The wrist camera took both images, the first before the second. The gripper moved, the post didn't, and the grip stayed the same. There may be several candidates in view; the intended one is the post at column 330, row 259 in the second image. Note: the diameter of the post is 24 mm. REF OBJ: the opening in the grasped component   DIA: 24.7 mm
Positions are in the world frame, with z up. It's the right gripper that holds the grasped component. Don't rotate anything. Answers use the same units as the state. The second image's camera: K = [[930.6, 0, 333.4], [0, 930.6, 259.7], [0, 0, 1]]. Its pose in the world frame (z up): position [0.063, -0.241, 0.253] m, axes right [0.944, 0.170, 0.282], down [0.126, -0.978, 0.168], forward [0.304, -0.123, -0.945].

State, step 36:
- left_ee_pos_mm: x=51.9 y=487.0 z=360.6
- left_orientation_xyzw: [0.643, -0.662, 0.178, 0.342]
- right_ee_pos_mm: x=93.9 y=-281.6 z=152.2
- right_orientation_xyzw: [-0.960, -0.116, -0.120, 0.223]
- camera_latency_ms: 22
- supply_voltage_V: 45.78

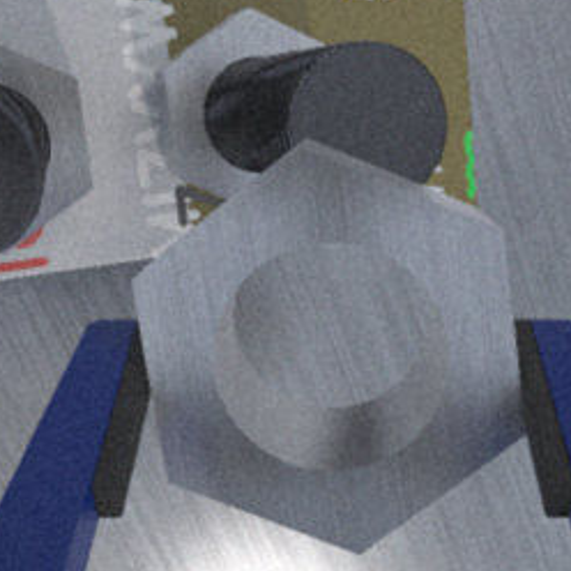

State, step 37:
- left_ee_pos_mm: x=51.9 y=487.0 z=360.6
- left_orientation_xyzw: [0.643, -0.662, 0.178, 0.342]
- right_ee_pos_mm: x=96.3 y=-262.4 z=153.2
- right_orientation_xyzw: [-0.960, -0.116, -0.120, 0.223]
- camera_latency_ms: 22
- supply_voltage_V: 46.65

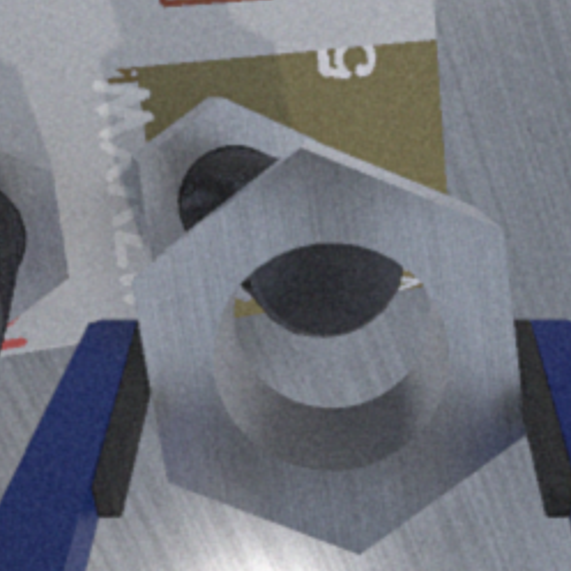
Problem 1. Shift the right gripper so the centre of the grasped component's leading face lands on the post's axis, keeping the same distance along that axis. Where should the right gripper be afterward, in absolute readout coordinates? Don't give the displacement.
x=99.4 y=-257.4 z=153.2

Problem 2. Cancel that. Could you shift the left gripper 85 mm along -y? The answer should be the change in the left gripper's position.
x=0.0 y=-85.0 z=0.0
